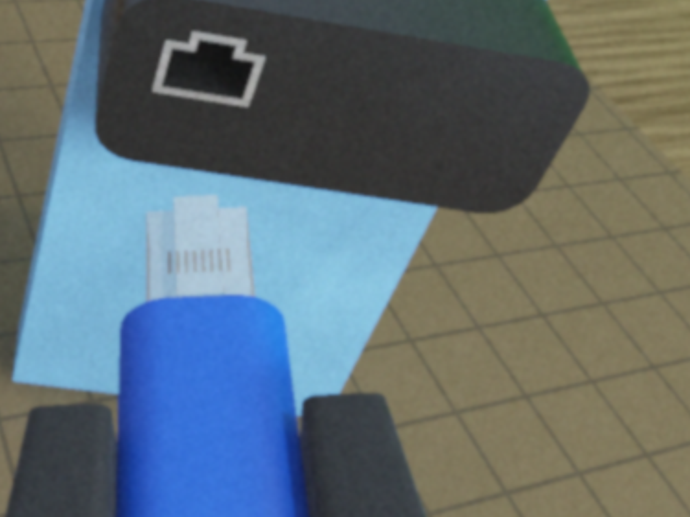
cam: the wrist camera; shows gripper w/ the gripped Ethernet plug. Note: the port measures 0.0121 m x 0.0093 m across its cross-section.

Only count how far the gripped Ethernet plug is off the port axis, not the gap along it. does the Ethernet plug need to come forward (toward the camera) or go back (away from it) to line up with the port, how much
back, 2 mm
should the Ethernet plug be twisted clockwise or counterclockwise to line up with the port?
clockwise
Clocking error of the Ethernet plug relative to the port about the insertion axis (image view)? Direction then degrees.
CCW 15 deg
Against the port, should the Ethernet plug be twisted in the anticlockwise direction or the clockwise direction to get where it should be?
clockwise
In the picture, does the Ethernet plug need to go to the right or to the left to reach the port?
It needs to go to the right.
